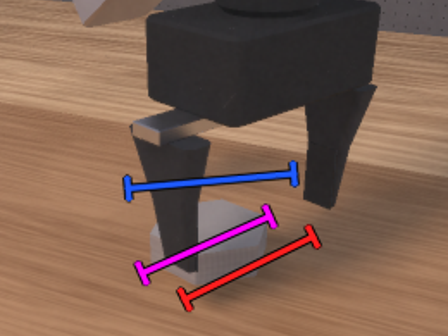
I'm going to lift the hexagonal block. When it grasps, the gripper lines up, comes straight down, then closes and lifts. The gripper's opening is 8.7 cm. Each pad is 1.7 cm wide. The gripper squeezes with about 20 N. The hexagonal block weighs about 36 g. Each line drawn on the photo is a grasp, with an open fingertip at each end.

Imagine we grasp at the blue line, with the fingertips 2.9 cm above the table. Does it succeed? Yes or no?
No
